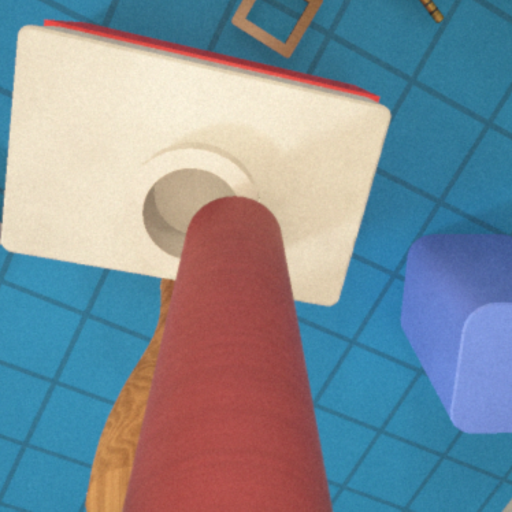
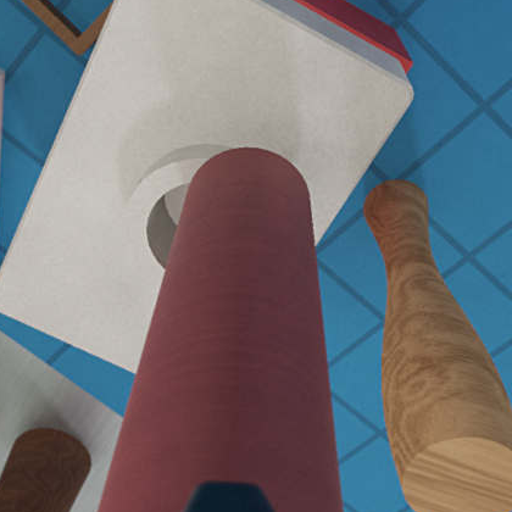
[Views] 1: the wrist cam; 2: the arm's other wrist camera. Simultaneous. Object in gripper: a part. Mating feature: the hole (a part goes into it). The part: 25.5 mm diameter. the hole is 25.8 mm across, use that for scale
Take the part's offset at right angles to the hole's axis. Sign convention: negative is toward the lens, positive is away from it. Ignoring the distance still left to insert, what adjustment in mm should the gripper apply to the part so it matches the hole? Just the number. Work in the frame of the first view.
-4.6
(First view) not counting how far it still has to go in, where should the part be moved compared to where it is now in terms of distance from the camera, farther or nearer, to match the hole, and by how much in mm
nearer, 4.6 mm
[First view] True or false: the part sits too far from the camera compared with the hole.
True
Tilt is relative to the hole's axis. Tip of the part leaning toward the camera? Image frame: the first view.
Yes
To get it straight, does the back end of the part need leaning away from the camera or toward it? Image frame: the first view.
Toward the camera
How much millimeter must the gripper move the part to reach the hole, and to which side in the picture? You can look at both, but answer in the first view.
12.0 mm to the left
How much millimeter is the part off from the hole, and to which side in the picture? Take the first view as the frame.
12.0 mm to the right
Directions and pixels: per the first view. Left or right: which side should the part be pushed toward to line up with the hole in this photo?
left
